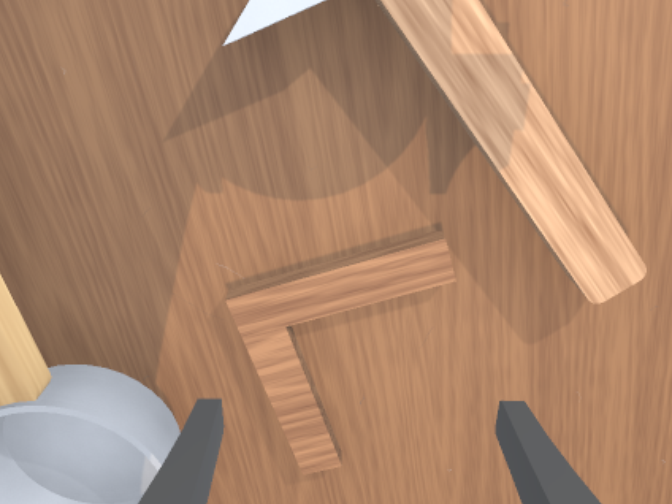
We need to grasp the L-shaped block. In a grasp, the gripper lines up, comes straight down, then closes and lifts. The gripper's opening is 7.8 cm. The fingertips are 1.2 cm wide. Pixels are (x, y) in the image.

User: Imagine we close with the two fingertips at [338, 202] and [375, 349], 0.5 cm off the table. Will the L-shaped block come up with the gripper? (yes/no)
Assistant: yes
